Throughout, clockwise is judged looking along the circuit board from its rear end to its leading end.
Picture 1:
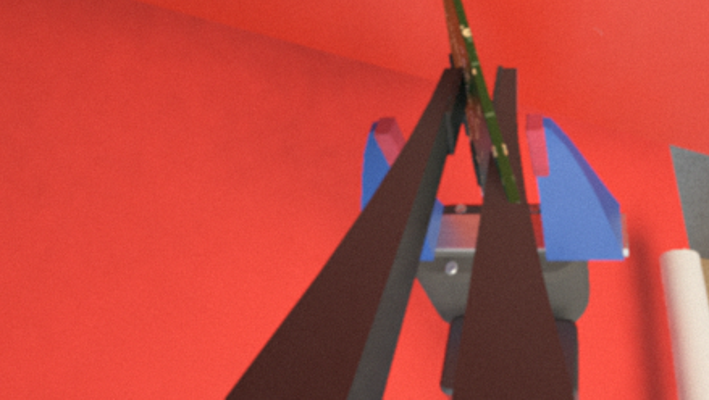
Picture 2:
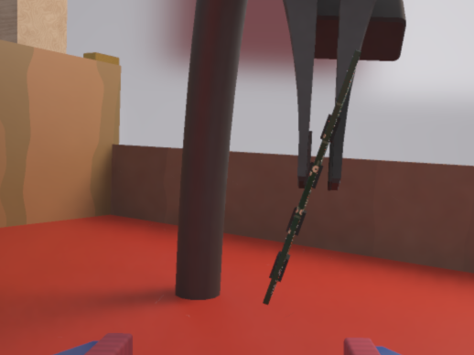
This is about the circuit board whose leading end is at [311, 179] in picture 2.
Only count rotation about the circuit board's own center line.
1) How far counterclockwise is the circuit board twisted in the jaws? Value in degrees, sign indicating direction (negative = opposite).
17
